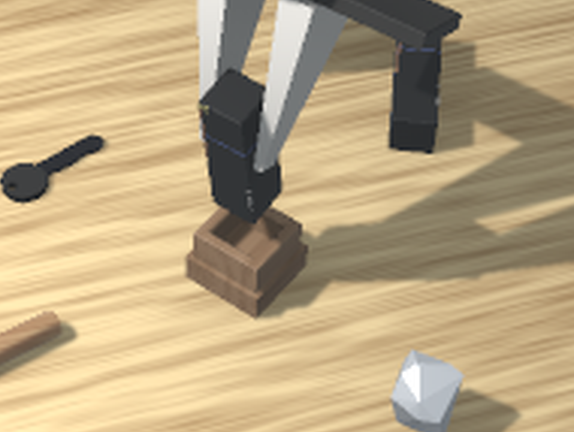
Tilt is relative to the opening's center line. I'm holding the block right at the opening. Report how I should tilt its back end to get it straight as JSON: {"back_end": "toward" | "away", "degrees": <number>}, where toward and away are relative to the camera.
{"back_end": "away", "degrees": 7}
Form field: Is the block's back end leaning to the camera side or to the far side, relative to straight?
The back end leans 7° to the camera side.
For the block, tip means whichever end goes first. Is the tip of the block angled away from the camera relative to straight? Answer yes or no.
yes
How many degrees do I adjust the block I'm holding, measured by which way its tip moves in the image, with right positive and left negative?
-6°
